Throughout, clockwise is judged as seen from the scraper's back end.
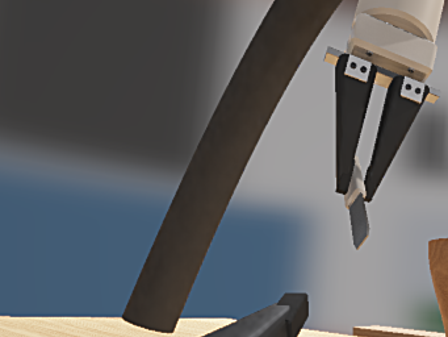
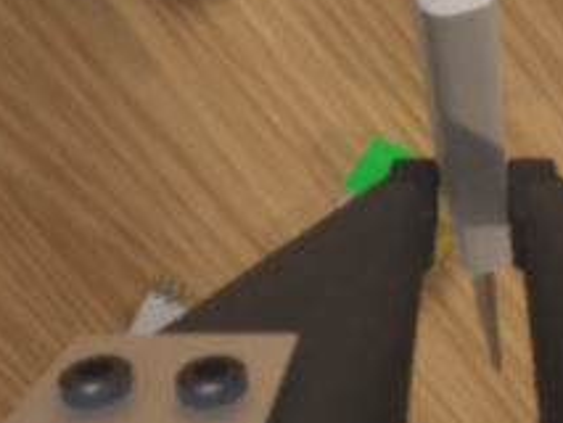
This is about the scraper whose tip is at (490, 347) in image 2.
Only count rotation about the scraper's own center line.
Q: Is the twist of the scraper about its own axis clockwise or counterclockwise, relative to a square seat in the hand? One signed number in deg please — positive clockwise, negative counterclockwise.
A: -15
